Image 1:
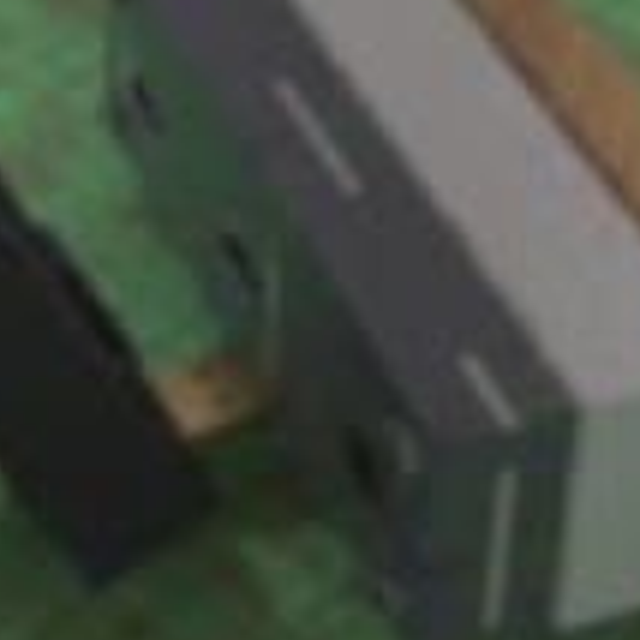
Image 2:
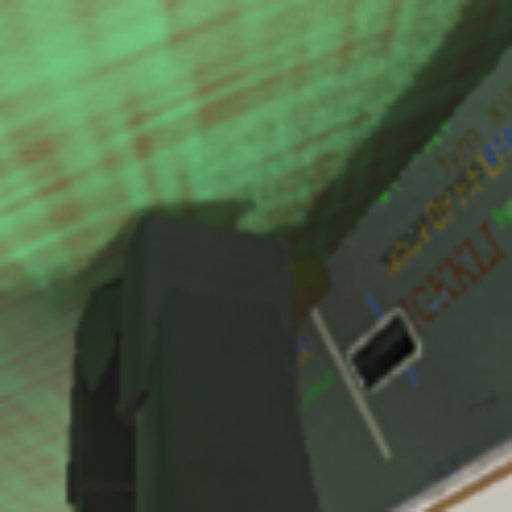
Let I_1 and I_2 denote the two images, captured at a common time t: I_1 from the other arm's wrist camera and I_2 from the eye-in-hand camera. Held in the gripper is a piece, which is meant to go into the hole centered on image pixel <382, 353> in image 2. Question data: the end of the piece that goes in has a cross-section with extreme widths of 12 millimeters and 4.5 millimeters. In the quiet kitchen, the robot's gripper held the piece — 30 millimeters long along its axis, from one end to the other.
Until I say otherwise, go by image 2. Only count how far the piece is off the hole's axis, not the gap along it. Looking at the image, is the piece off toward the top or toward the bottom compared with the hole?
It's off toward the top of the image.
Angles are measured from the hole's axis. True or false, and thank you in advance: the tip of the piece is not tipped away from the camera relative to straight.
True
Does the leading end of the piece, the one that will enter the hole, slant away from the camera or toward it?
toward
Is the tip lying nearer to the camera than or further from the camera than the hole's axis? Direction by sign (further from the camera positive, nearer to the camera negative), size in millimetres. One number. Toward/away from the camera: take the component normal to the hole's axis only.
+10.1
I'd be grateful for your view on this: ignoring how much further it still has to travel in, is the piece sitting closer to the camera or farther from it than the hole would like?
farther
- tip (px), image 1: (258, 386)
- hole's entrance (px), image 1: (244, 268)
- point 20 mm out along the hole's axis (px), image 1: (79, 306)
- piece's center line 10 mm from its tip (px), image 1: (178, 414)
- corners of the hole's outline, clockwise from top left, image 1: (226, 219), (264, 283), (263, 317), (225, 253)
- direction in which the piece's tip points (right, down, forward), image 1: [0.88, -0.27, 0.39]
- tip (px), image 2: (308, 293)
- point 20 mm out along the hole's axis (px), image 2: (248, 401)
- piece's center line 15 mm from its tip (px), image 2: (205, 316)
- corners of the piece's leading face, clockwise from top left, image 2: (319, 254), (334, 285), (297, 331), (284, 302)
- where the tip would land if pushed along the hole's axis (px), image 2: (311, 292)
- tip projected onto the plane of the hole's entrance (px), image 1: (262, 385)
